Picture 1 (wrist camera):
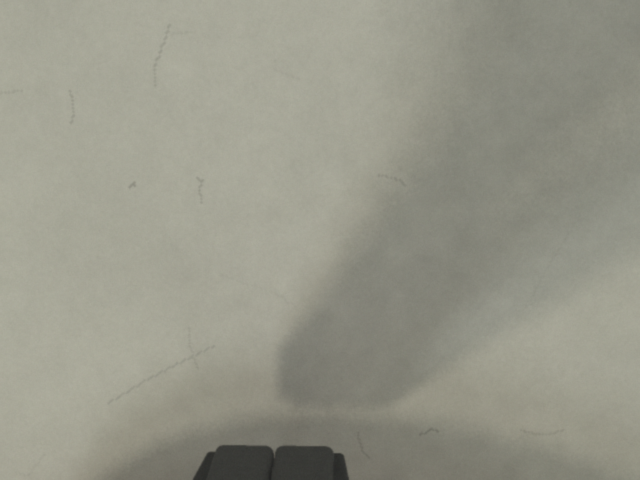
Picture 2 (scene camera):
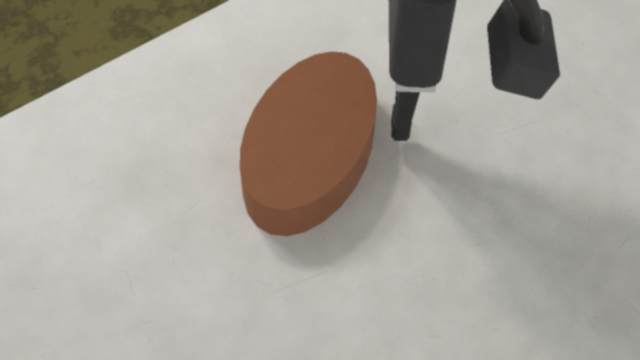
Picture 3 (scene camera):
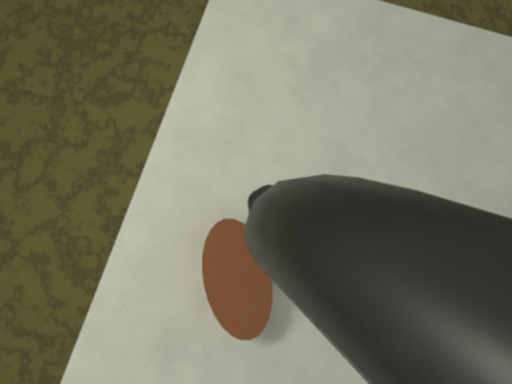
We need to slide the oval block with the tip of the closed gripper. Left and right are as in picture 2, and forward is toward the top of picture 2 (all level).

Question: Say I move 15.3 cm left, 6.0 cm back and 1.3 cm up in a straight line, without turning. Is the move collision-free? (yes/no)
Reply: no
